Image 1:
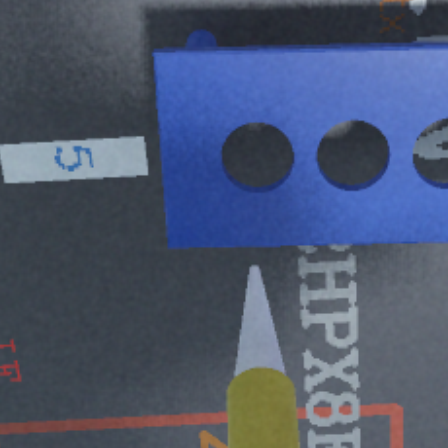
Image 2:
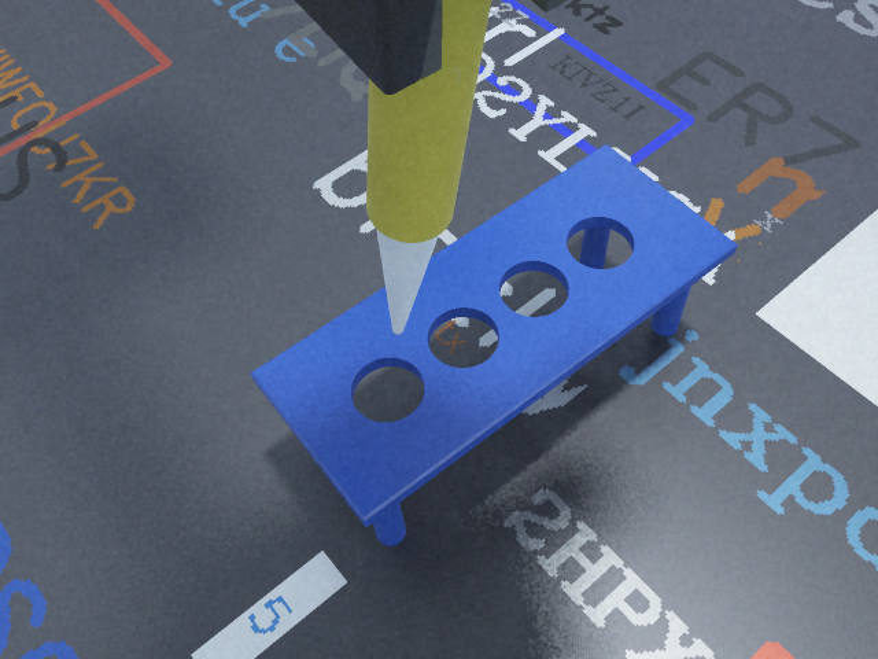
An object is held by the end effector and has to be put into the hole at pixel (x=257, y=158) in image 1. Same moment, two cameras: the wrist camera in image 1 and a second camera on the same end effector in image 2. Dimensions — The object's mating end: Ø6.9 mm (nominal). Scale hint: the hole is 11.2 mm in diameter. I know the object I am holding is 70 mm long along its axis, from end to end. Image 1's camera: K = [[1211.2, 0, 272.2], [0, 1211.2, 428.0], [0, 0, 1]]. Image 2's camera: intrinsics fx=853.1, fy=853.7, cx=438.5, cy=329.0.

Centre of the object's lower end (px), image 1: [254, 269]
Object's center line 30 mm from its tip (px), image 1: [262, 414]
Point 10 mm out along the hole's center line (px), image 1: [256, 181]
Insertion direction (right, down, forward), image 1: [0.00, -0.53, 0.85]
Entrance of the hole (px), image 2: [387, 389]
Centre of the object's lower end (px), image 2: [397, 329]
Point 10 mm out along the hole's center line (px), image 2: [380, 354]
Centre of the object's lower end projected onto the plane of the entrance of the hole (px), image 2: [414, 422]
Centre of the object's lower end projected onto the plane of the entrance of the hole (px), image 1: [256, 202]
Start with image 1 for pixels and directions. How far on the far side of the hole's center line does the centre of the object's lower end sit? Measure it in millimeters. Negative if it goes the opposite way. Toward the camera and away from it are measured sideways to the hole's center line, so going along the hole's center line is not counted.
7.0
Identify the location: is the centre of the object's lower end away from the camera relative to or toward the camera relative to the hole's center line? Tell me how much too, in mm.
Away, 7.0 mm
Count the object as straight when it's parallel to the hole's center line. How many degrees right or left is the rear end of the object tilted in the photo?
3° right.
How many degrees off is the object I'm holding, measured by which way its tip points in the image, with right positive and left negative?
-3°
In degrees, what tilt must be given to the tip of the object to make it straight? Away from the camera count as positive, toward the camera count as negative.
+10°
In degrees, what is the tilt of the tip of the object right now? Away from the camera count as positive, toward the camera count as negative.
-10°
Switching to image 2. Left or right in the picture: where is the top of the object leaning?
Right
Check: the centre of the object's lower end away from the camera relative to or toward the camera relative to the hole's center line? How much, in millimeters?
Toward, 6.4 mm
